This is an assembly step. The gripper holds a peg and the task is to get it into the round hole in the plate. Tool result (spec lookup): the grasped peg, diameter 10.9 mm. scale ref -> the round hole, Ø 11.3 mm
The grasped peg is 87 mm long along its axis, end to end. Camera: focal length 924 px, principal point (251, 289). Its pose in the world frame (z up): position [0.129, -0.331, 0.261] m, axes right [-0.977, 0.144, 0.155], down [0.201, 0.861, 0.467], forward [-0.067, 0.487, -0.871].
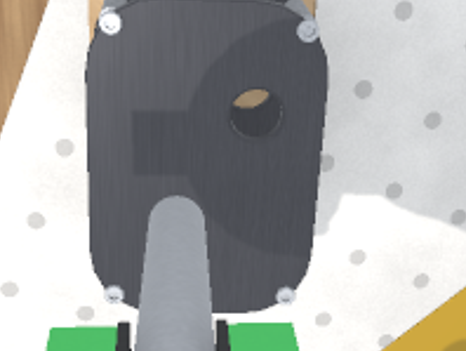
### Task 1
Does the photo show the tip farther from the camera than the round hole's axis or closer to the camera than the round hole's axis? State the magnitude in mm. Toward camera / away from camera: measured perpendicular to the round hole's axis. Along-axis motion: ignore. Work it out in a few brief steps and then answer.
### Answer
Tip at (176, 222), round hole at (256, 116)
Gap along the axis ≈ 26.3 mm
Pushed straight in, it lands at (175, 174)
Its miss has a component of 45.5 px farther from the camera
Scale that way ≈ 4.35 px/mm
Offset = 45.5 / 4.35 = 10.5 mm
So: 10.5 mm farther
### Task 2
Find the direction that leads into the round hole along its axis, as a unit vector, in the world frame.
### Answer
[-0.07, 0.01, -1.00]
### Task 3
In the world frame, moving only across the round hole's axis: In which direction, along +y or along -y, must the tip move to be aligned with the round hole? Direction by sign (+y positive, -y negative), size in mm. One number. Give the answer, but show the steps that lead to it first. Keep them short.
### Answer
Move right ≈ 19.6 mm, along [-1.00, 0.02, 0.07]
Move farther from the camera ≈ -10.5 mm, along [0.02, 1.00, 0.01]
y: 19.6 × 0.02 + -10.5 × 1.0 = -10.1 mm
So: -10.1
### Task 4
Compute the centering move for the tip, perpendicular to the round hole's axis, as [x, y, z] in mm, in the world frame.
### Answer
[-19.8, -10.1, 1.2]
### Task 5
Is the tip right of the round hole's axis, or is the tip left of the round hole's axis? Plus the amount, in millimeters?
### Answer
19.6 mm left
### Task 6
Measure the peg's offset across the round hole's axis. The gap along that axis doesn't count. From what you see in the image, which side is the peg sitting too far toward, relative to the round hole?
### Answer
The left
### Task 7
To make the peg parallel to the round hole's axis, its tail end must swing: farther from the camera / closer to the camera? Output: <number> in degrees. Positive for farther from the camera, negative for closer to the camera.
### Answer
7
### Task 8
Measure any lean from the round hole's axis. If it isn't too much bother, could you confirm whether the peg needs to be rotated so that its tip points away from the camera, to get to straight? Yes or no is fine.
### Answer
No
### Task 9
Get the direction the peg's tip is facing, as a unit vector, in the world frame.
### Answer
[-0.06, 0.14, -0.99]
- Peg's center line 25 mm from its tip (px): (176, 262)
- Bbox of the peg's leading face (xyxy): [152, 198, 201, 245]
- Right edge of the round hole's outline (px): (282, 112)
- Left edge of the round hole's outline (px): (231, 120)
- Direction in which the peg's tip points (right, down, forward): [-0.07, -0.35, 0.93]
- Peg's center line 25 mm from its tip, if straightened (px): (178, 279)
